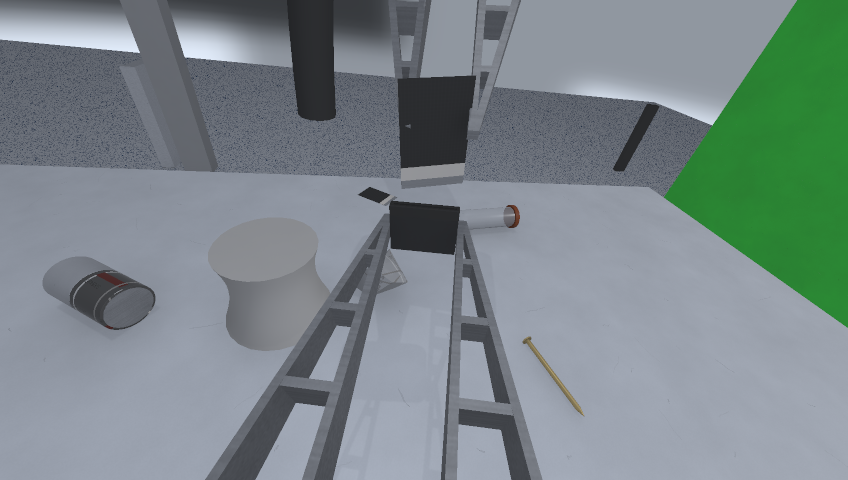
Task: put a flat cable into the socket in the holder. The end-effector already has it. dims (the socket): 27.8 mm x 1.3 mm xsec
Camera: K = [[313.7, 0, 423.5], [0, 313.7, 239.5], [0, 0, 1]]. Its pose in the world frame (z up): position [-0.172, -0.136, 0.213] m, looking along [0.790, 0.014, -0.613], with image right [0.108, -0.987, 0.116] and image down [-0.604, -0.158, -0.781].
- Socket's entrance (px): (424, 205)
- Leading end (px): (432, 185)
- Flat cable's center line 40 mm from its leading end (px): (437, 88)
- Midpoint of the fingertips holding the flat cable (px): (438, 132)
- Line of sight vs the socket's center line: 58°
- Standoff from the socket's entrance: 8 mm
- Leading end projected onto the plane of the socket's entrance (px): (431, 201)
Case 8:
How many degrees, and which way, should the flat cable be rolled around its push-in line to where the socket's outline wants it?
18° clockwise.
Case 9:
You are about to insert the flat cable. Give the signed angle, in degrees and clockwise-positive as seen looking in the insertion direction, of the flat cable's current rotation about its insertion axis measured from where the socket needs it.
-18°
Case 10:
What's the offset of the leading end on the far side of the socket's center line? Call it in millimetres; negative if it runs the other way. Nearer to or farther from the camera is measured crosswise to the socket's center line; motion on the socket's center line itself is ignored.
4
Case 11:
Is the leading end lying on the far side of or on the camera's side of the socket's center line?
Far side
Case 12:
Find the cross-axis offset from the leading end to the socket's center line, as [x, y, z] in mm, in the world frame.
[-3.7, 2.6, -0.2]
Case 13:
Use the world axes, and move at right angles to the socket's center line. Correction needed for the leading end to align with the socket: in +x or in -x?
-x
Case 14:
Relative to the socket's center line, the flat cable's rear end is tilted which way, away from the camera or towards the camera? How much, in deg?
Towards, 6°
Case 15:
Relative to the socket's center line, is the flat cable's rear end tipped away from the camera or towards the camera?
Towards
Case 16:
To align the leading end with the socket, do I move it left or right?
Left
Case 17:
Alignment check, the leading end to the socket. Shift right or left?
Left
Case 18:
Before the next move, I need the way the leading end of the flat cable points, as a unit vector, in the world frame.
[0.12, -0.08, -0.99]
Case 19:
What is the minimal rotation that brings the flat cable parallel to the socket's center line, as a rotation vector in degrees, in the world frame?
[0, 6, 0]
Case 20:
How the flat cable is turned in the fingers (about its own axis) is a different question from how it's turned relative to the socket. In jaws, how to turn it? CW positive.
+18°
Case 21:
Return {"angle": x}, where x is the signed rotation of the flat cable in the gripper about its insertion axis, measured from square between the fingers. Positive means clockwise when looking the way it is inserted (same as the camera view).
{"angle": -18}
